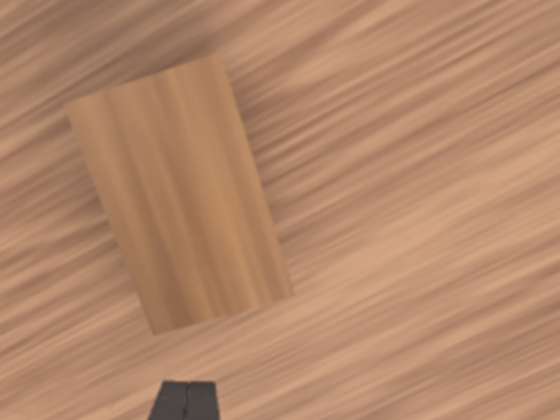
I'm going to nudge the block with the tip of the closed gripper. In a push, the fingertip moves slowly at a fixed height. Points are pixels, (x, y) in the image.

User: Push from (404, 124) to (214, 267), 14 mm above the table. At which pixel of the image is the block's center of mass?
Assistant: (189, 189)

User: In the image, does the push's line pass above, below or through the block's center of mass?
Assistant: Below it

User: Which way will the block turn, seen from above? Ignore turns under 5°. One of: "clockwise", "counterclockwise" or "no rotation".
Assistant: clockwise
